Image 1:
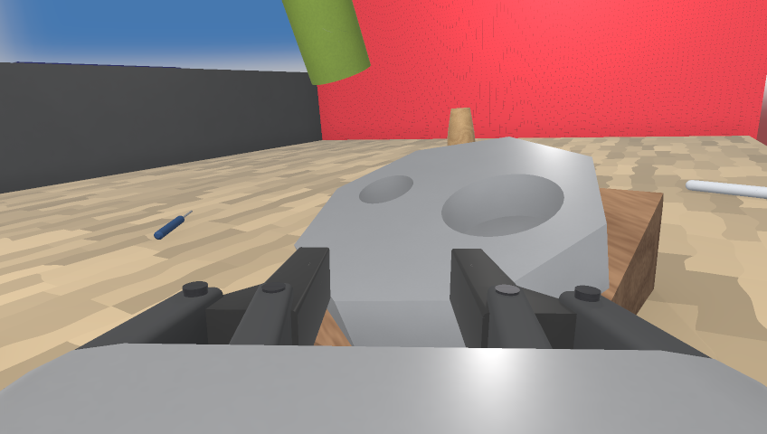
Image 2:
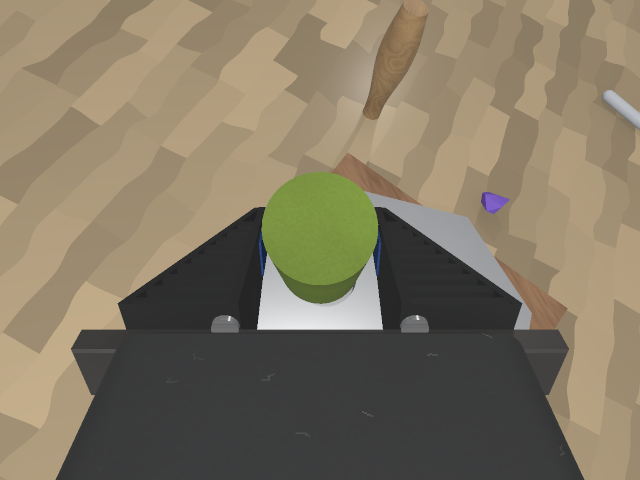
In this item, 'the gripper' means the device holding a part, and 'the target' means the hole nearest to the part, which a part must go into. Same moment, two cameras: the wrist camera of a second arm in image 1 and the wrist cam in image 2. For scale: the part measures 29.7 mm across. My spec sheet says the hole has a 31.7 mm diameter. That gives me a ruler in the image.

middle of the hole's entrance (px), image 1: (385, 188)
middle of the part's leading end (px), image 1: (341, 74)
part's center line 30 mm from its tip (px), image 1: (319, 7)
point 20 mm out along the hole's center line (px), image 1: (375, 156)
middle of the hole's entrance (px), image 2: (325, 275)
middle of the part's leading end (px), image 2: (320, 263)
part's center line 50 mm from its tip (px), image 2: (320, 233)
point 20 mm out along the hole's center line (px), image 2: (326, 269)
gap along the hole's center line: 66.8 mm
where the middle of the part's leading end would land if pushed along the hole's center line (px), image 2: (320, 285)
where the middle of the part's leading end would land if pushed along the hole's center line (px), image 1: (380, 194)
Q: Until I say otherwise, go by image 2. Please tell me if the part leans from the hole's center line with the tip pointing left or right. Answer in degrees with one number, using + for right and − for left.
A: 0
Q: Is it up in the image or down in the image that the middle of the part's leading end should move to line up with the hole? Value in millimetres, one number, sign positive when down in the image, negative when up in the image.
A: -4.9
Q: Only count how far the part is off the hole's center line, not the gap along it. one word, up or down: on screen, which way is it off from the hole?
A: down
